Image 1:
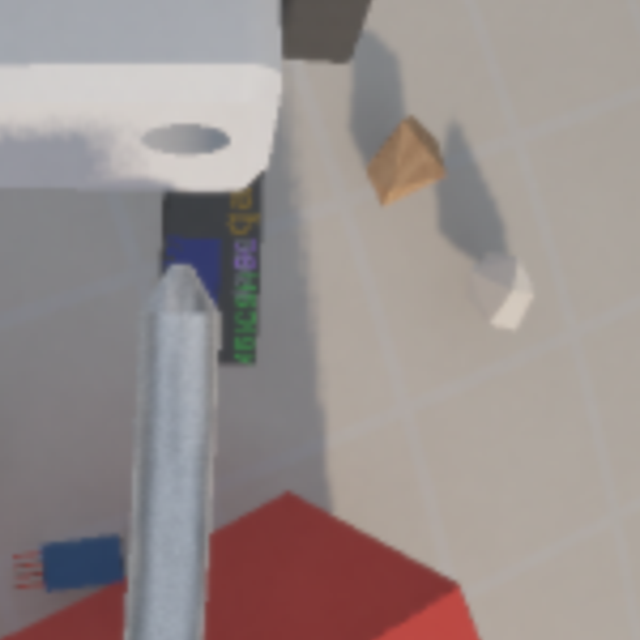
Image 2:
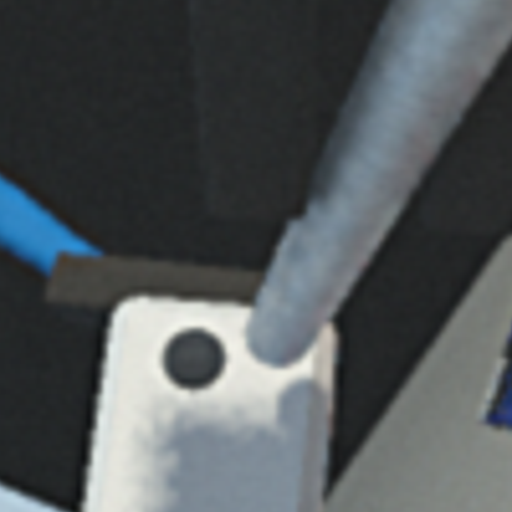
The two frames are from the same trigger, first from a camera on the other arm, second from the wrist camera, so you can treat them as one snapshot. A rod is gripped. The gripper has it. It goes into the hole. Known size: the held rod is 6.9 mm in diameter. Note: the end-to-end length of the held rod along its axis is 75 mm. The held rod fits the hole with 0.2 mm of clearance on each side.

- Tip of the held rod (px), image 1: (181, 264)
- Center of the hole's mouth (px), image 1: (186, 140)
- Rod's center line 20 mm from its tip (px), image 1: (172, 495)
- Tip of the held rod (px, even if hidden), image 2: (272, 346)
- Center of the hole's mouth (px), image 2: (194, 358)
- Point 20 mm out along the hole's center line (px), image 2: (174, 294)
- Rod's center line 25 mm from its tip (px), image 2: (317, 264)
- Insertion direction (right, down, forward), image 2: [0.05, 0.27, 0.96]
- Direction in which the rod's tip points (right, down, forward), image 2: [-0.14, 0.24, 0.96]
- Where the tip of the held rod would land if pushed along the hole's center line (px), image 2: (274, 370)
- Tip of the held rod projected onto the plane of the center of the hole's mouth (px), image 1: (182, 175)
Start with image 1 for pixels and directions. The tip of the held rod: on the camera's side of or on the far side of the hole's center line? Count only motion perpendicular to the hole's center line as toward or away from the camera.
Far side
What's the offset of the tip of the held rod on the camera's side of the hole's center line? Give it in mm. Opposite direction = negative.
-9
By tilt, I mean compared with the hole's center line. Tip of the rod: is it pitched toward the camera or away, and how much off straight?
Toward, 11°
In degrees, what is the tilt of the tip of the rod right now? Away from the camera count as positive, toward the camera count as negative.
-11°
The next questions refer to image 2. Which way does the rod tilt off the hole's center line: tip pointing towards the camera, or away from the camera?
Away
